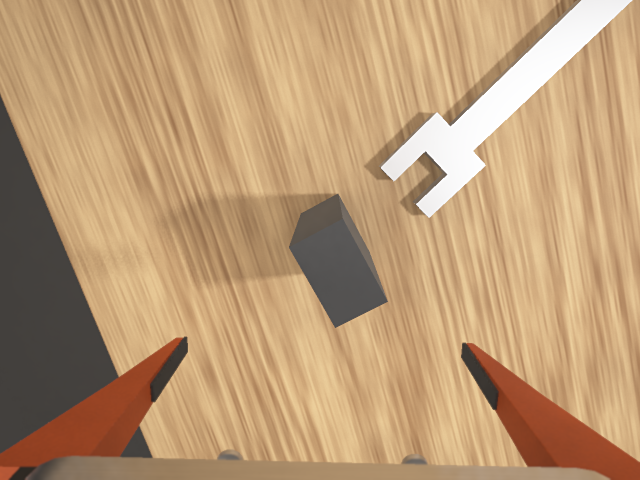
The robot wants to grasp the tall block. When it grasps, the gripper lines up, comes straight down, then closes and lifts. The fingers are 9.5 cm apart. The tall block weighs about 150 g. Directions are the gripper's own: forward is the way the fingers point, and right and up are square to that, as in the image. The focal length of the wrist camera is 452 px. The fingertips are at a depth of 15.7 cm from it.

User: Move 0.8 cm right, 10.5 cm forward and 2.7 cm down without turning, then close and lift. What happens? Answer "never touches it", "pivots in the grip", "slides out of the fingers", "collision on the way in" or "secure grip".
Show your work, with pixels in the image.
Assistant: Open fingertips: (257, 306) and (419, 309)
Their height above the table: 7.9 cm
Way in: clear.
The fingers overlap it by 2.7 cm from their tips.
They meet a corner or a slope.
That's too steep for friction to hold.
Answer: slides out of the fingers

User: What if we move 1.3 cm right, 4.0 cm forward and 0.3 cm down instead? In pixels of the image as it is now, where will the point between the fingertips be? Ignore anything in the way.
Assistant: (355, 311)

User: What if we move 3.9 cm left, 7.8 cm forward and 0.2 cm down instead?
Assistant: (250, 282)

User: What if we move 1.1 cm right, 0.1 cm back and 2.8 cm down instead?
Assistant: (353, 420)

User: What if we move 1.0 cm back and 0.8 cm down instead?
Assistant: (323, 384)

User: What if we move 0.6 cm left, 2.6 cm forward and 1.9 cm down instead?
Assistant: (309, 360)

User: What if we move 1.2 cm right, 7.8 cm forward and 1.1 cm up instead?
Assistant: (349, 258)
